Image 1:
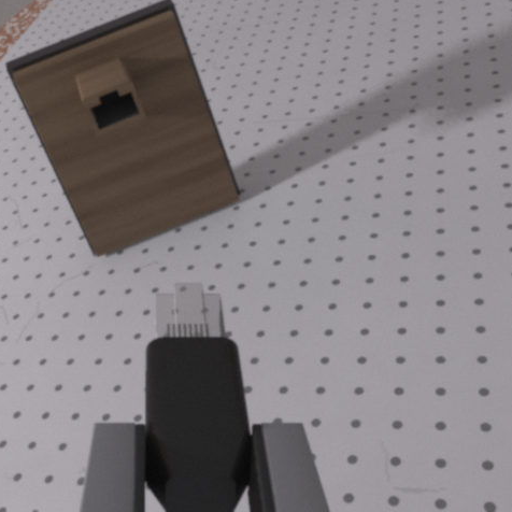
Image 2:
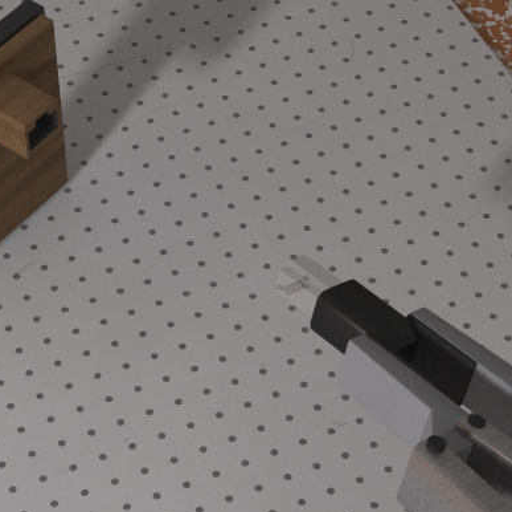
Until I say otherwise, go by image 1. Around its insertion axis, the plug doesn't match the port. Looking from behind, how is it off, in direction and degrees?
Clockwise by 19°
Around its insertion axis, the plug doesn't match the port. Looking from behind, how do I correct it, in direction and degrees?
Counter-clockwise by 19°
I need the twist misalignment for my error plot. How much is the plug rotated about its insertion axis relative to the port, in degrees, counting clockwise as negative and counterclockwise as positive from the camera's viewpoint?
-19°
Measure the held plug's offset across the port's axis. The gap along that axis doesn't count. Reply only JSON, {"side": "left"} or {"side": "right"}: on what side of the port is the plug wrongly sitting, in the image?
{"side": "right"}
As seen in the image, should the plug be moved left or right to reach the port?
Left
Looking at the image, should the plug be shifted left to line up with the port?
Yes
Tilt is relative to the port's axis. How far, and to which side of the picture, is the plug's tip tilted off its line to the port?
10° to the right
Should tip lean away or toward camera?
toward
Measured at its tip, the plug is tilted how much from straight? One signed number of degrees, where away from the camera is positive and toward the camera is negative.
+3°
